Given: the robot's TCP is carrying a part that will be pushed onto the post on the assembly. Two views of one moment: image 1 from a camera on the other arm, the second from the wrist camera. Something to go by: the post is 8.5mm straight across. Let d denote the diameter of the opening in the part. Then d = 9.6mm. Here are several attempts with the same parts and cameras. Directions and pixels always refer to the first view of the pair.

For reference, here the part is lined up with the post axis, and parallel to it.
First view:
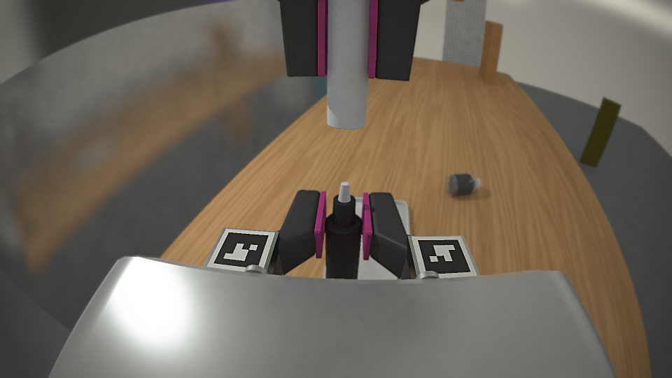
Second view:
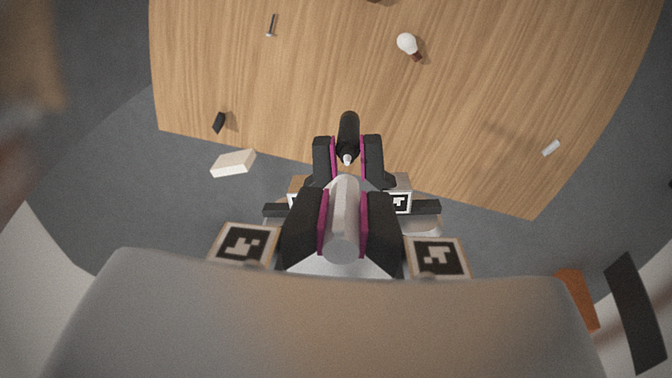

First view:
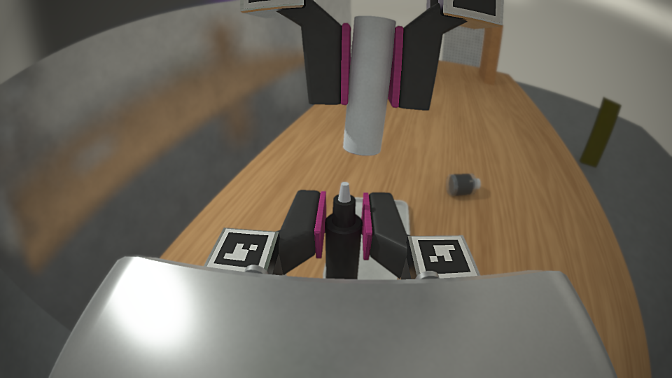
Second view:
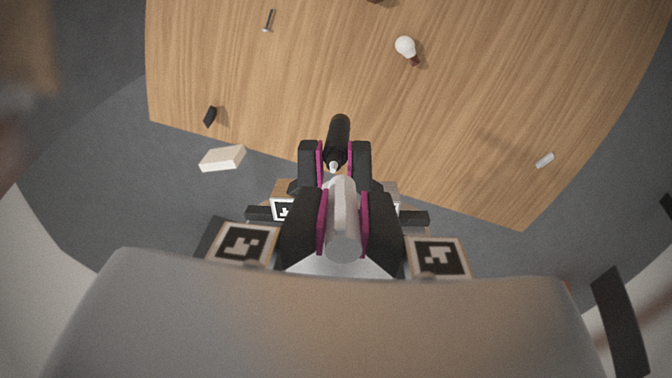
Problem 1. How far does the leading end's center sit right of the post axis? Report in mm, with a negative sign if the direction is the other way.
4.8
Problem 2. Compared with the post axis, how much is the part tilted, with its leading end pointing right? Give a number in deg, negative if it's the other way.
-3
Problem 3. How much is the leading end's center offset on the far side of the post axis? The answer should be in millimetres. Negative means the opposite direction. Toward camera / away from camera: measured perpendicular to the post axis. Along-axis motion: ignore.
-0.3
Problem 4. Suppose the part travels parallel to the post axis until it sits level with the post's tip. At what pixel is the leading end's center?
(359, 184)

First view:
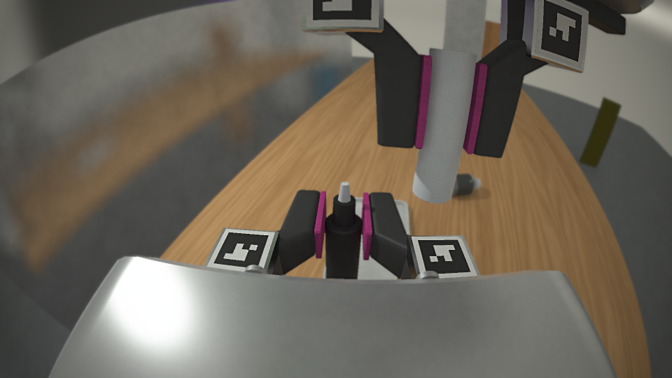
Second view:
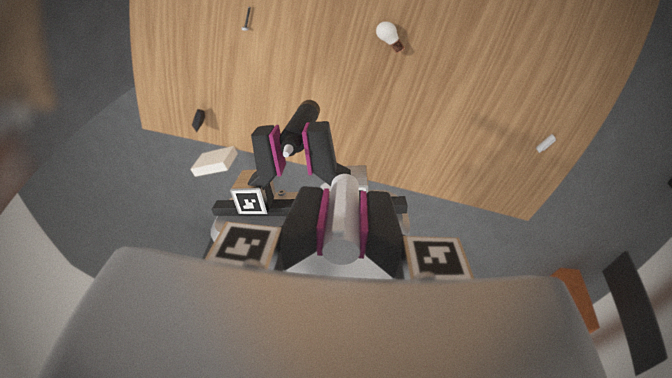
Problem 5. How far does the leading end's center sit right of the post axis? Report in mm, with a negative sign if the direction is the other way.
26.6
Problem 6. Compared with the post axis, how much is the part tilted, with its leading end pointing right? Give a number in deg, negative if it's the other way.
0
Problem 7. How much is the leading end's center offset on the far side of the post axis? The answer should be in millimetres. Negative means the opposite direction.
-8.7
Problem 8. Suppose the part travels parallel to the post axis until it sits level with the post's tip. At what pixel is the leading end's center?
(428, 208)

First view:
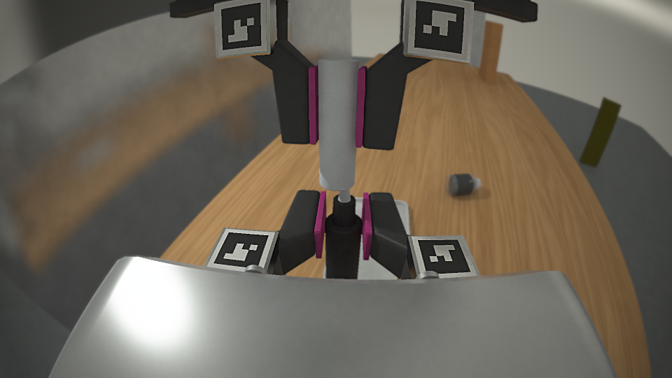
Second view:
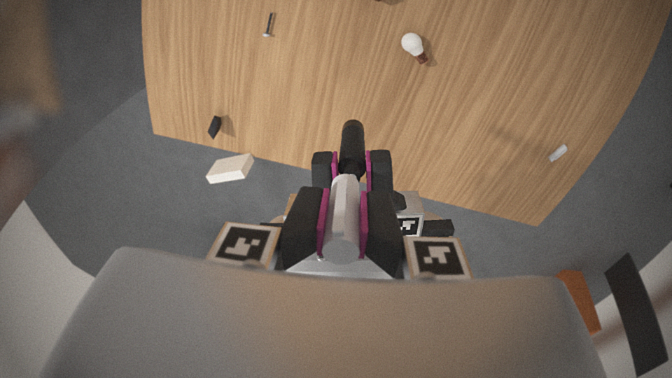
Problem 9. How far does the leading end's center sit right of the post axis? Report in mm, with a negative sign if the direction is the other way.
-2.5
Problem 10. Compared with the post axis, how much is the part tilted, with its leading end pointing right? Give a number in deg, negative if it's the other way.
0
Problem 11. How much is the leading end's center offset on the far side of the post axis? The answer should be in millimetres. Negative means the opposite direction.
0.3
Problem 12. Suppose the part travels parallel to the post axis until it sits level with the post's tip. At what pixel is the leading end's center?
(337, 183)

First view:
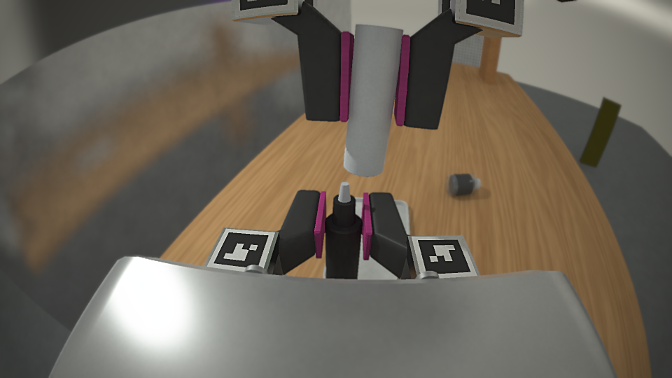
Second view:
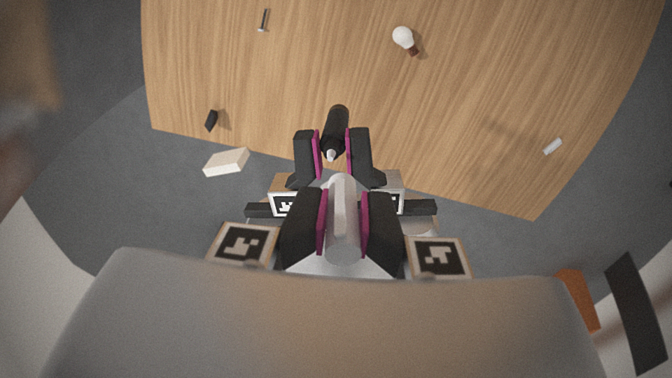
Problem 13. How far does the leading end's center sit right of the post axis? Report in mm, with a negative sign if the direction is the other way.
5.4
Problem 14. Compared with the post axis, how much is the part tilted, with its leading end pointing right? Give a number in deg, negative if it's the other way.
-3
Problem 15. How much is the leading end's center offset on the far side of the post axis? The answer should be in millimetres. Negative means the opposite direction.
-6.8
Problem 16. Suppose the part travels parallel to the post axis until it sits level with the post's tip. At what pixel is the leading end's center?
(361, 195)
